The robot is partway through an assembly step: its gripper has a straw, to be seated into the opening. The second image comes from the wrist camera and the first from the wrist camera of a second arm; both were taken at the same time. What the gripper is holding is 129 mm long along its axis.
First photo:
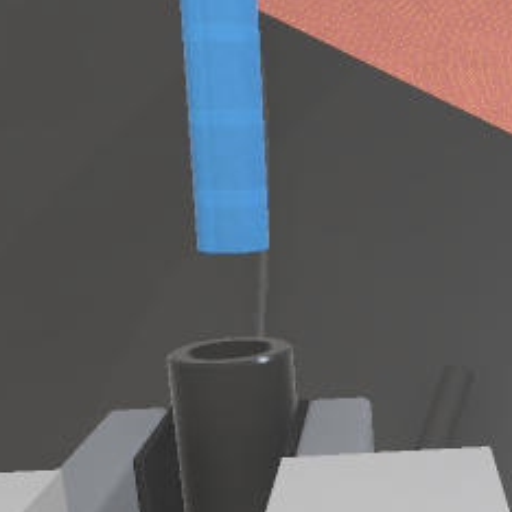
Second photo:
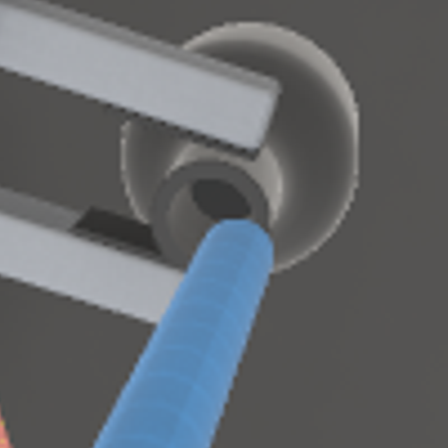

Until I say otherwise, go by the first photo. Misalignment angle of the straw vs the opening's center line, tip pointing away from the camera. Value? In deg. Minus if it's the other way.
1.3

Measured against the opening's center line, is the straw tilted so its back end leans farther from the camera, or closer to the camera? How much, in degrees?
1.3° closer

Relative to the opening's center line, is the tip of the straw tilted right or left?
Left

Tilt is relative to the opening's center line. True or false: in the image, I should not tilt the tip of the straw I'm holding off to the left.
True

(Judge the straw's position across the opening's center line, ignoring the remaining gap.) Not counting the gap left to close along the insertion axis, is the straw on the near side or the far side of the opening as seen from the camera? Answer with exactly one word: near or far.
far
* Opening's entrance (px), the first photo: [229, 349]
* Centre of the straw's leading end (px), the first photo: [233, 248]
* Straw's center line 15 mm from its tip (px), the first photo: [225, 113]
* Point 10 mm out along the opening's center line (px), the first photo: [221, 262]
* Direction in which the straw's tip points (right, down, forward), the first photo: [0.00, 0.96, 0.28]
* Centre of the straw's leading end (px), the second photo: [237, 254]
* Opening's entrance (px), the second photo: [210, 220]
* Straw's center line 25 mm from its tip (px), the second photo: [215, 305]
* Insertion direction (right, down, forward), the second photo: [-0.04, -0.28, 0.96]
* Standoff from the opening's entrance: 11.1 mm
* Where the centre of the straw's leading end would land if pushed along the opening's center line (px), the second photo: [243, 238]
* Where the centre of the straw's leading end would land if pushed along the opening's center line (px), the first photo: [242, 341]

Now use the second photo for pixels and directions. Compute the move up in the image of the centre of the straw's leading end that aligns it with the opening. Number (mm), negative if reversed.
2.2

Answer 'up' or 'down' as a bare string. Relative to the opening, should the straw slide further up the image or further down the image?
up
